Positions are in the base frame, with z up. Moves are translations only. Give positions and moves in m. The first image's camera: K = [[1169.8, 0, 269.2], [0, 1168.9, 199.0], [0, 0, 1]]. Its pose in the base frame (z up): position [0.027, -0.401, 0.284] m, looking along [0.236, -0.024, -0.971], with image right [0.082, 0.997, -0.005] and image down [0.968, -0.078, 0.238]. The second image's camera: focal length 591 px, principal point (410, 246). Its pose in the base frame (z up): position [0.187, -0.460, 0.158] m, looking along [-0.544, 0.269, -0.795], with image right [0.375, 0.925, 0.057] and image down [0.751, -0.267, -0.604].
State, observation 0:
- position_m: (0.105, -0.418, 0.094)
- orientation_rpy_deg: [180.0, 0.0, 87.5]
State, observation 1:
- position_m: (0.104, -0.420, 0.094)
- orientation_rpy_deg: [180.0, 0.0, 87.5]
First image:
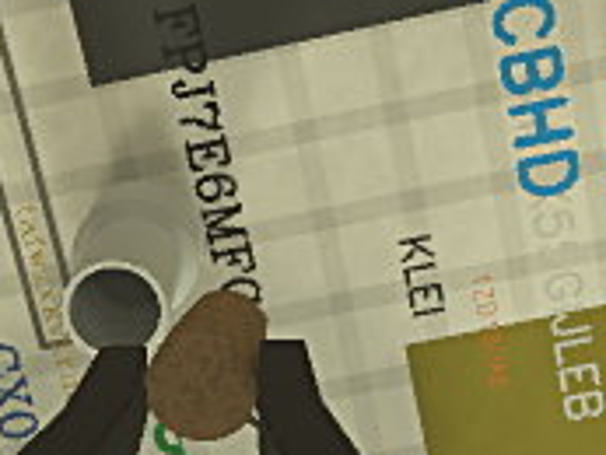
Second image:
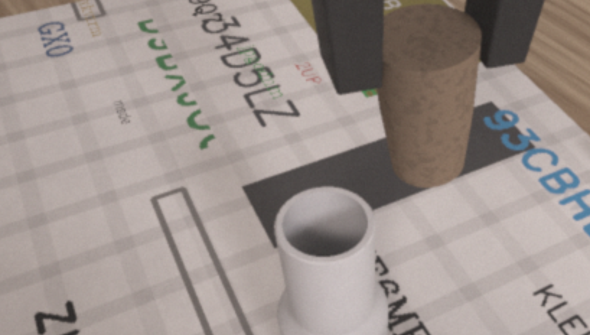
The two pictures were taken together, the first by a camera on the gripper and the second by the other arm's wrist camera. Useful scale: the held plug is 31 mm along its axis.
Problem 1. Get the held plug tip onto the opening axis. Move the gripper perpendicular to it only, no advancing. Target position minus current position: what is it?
(-0.001, -0.024, 0.000)
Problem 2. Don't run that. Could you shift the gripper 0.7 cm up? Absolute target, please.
(0.104, -0.420, 0.101)
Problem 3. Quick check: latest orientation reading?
[180.0, 0.0, 87.5]
